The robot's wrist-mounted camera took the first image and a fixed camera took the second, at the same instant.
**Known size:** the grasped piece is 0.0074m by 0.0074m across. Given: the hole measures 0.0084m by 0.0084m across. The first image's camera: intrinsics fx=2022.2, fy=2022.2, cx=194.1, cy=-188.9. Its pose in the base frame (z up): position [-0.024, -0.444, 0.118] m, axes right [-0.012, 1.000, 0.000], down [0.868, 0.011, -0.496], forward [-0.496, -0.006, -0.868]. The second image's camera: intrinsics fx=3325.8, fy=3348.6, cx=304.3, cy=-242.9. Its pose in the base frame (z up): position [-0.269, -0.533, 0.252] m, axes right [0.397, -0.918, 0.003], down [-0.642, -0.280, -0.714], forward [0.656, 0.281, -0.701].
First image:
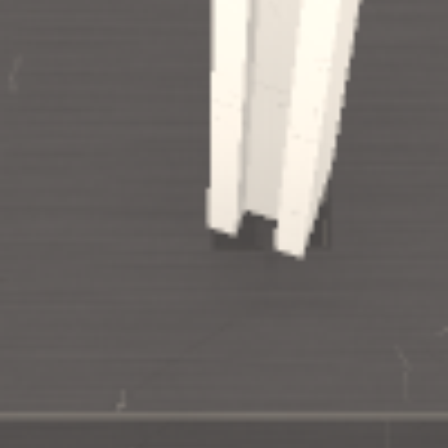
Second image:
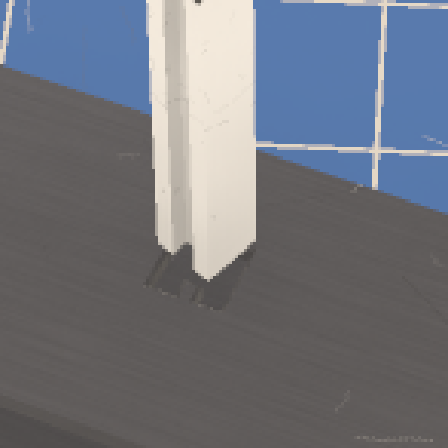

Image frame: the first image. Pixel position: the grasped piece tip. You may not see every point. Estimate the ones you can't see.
[270, 197]

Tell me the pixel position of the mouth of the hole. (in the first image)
[271, 192]

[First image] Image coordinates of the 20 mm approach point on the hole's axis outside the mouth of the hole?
[280, 95]

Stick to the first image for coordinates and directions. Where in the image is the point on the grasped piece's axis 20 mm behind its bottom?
[279, 99]

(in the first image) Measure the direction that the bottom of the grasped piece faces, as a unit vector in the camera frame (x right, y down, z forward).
[0.00, 0.50, 0.87]

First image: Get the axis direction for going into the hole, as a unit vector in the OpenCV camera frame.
[0.00, 0.50, 0.87]

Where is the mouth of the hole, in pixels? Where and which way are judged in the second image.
[200, 266]

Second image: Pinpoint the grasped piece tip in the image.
[207, 241]

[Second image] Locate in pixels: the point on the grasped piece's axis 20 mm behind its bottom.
[203, 119]

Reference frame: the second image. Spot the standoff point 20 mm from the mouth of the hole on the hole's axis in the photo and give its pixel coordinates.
[197, 146]

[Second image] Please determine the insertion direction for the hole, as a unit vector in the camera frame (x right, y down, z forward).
[0.00, 0.71, 0.70]

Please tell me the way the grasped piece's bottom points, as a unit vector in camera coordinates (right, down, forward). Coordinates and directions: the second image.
[0.00, 0.71, 0.70]

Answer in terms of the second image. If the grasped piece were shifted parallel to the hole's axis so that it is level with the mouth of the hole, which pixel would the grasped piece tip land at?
[207, 257]

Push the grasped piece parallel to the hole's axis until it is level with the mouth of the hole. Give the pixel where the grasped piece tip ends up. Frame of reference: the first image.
[269, 209]

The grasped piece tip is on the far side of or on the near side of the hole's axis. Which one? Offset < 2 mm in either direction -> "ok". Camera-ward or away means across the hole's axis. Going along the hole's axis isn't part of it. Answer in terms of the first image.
ok

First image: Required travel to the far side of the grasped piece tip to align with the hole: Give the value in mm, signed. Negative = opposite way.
1.4

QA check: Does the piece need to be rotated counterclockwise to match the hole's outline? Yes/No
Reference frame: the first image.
Yes

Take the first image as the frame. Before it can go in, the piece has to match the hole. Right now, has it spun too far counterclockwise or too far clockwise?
clockwise
